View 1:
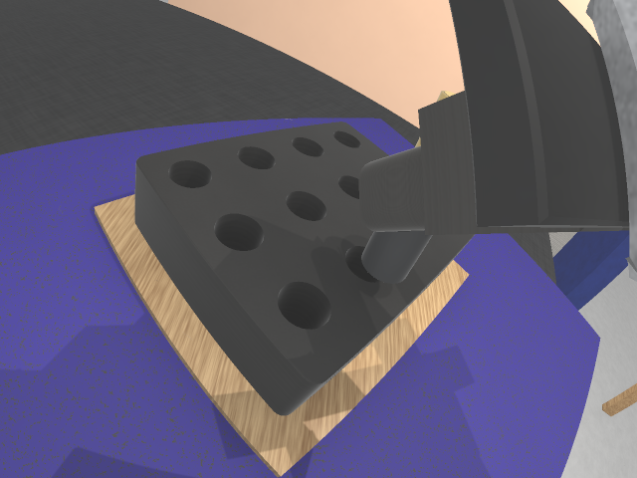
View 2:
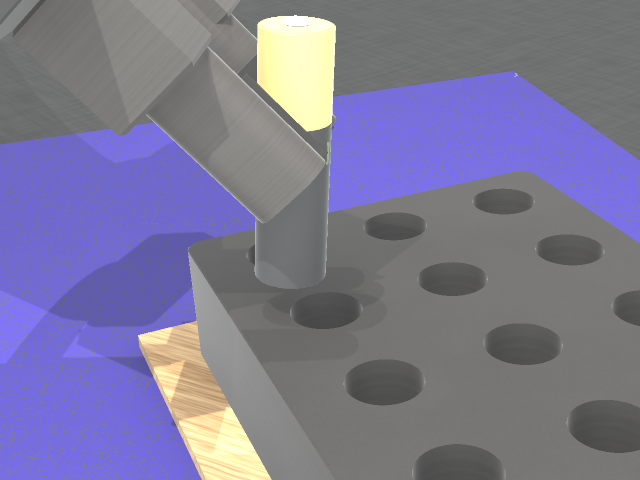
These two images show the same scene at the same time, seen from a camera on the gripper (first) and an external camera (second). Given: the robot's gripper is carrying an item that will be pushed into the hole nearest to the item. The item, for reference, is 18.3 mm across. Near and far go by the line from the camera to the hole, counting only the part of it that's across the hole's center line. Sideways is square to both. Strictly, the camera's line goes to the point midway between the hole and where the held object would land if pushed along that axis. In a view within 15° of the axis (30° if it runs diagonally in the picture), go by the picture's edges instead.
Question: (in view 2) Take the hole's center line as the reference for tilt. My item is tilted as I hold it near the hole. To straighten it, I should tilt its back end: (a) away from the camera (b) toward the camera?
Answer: b
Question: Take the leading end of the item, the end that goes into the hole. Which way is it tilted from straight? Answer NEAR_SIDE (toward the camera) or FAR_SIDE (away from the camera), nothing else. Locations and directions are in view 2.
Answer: NEAR_SIDE
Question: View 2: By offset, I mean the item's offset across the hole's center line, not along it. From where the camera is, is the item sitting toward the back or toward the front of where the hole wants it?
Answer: back
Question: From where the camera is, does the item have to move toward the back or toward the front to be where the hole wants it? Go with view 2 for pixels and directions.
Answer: front
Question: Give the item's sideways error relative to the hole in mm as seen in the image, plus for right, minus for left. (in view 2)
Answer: -9 mm
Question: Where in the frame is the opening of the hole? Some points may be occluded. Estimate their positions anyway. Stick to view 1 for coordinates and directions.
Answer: [366, 263]
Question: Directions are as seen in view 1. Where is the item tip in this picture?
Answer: [383, 265]
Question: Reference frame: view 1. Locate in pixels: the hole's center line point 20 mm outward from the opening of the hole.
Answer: [390, 229]
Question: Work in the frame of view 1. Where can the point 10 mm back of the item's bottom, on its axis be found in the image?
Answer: [395, 246]
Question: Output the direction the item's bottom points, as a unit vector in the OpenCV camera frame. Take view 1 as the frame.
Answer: [-0.30, 0.74, 0.60]
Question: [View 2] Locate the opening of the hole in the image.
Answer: [326, 310]
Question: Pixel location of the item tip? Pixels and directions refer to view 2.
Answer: [290, 273]
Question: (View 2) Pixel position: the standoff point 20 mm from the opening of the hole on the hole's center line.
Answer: [321, 241]
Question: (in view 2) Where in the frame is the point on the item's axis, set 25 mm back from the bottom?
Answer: [292, 183]
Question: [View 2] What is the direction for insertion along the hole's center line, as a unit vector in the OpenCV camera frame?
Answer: [0.06, 0.89, 0.45]
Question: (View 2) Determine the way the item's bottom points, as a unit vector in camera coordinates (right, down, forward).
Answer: [-0.03, 0.91, 0.42]
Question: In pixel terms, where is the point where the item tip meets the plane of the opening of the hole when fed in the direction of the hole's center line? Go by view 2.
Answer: [292, 306]
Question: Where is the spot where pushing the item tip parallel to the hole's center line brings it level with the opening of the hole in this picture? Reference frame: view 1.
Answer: [371, 281]
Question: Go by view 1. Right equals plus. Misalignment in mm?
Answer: 6 mm
